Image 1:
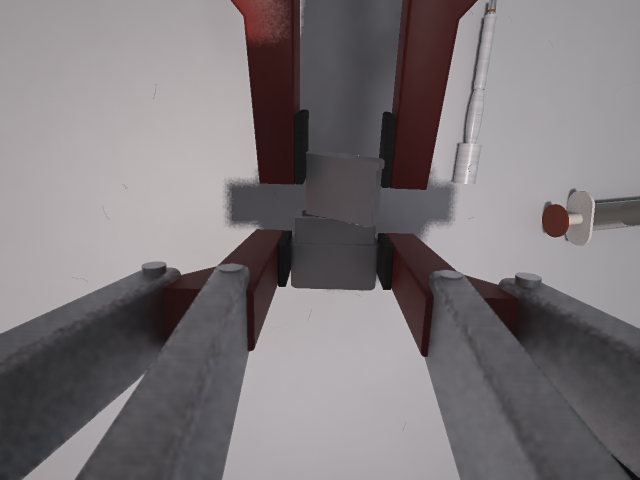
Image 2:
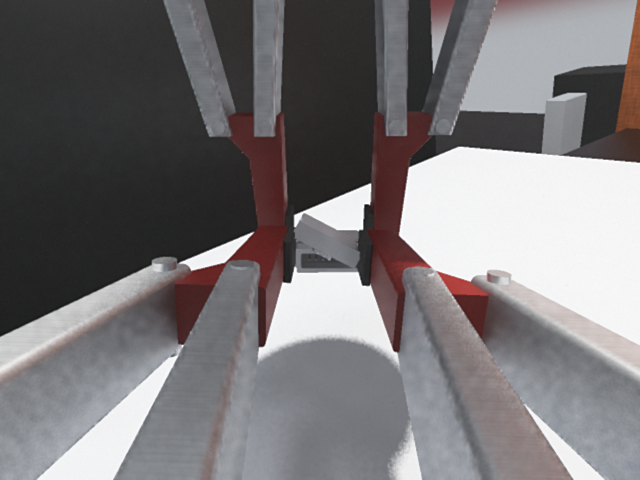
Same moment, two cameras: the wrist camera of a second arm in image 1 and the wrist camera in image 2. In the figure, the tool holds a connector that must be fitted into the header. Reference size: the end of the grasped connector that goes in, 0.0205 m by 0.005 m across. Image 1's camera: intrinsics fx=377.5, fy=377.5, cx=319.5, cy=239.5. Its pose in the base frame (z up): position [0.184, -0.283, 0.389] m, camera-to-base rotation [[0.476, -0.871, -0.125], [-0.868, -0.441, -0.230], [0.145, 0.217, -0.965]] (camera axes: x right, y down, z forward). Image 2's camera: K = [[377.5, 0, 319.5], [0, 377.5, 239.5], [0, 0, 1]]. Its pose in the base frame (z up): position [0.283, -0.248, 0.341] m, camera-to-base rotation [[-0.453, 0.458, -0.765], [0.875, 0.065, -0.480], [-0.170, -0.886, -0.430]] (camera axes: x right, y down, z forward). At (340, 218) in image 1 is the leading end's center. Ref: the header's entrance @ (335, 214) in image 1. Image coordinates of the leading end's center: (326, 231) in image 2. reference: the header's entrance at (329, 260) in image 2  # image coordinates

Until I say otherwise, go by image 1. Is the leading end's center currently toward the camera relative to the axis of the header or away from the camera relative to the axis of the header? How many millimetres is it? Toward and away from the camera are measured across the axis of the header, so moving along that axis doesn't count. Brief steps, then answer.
Image 1: leading end at (340, 218), header at (335, 214)
Image 2: leading end at (326, 231), header at (329, 260)
Let g be the gap along the axis, d the offset away from image 1's camera, and s the offset to the right in image 1
s ≈ 1.6 mm
In image 1 it looks -1.2 mm out along the axis: 0.94 g + 0.34 d = -1.2
In image 2 it looks -10.2 mm out along the axis: 0.31 g + 0.95 d - 0.1 s = -10.2
Solving: g = 2.9 mm, d = -11.5 mm
Final answer: Toward, 11.5 mm
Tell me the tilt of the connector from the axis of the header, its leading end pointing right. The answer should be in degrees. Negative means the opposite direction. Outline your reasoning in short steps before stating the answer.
Leading end at (340, 218)
10 mm back along its center line: (342, 183)
If it were straight, that would be at (342, 183)
The difference has a component of 0.0 px left
At about 3.7 px/mm, that's 0.0 / 3.7 = 0.0 mm
Its back end leans asin(0.0 / 10) = 0° that way
Final answer: 0
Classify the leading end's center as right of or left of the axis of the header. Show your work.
Leading end at (340, 218), header at (335, 214)
Gap along the axis ≈ 2.9 mm
Pushed straight in, it lands at (340, 228)
Its miss has a component of 5.4 px right
Scale that way ≈ 3.35 px/mm
Offset = 5.4 / 3.35 = 1.6 mm
Final answer: Right
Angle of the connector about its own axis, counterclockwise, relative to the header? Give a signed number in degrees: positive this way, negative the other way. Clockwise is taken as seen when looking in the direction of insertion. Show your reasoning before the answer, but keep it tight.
Across its leading end, its midline runs from (309, 211) to (374, 225)
Matched to the header, that would run from (304, 217) to (377, 219)
So it's rolled about 28° clockwise
Final answer: -28
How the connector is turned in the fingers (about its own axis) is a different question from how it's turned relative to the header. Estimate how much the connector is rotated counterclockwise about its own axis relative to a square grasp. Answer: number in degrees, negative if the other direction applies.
-26
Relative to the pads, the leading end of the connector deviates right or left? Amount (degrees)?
0 deg
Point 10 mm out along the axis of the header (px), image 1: (336, 182)
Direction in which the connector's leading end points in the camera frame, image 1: [-0.02, 0.92, 0.40]
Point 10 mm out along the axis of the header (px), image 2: (330, 270)
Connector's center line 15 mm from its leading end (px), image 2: (327, 243)
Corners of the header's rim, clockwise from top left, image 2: (300, 253), (358, 253), (358, 268), (300, 268)
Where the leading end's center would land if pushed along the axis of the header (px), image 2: (326, 229)
